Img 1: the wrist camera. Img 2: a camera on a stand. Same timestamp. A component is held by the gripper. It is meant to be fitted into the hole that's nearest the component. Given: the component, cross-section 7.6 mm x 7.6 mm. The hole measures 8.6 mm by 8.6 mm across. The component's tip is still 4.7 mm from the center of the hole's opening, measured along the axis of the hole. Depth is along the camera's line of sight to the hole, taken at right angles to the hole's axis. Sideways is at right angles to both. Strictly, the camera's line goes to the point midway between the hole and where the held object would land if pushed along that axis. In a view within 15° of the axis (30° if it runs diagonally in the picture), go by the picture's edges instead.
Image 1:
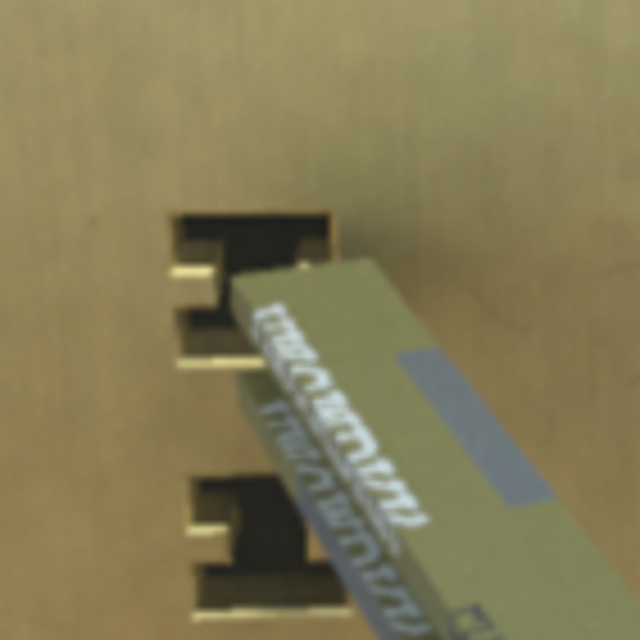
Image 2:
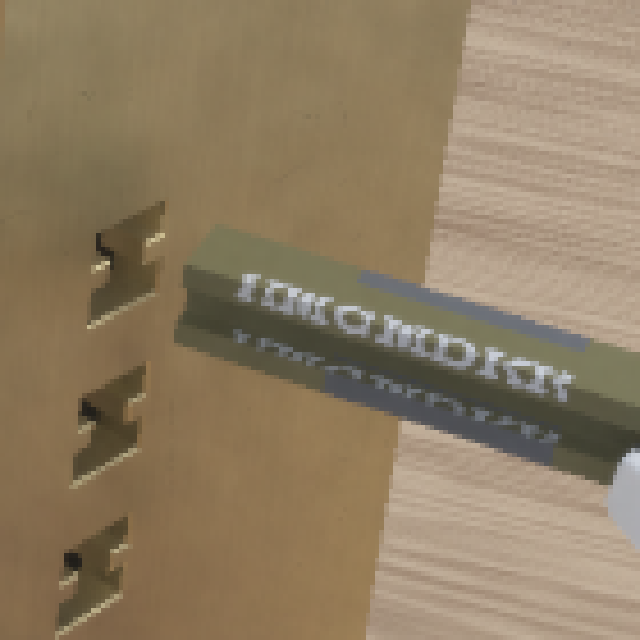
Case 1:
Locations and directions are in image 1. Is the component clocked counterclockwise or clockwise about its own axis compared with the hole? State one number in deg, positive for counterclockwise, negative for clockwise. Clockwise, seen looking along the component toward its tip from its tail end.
0
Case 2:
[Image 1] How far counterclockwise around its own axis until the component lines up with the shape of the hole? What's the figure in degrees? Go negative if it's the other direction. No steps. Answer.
0
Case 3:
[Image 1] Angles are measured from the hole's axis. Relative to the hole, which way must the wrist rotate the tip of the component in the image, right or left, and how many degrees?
Right, 18 degrees
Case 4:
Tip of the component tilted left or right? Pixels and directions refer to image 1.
Left
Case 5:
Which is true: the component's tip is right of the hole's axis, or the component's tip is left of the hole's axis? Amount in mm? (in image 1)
Right, 3.1 mm
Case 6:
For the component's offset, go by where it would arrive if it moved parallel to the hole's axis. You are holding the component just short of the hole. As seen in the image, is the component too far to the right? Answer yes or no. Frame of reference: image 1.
Yes
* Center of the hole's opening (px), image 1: x=254, y=288
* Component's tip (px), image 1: x=304, y=332
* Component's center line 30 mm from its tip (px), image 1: x=473, y=578
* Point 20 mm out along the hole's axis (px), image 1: x=217, y=435
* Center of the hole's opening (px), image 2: x=128, y=263
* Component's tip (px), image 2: x=194, y=282
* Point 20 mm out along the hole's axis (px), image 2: x=325, y=366
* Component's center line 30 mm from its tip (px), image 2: x=557, y=398
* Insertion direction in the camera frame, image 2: [-0.70, -0.33, 0.63]
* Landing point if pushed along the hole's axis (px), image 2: x=151, y=260
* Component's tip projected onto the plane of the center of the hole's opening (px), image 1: x=310, y=300
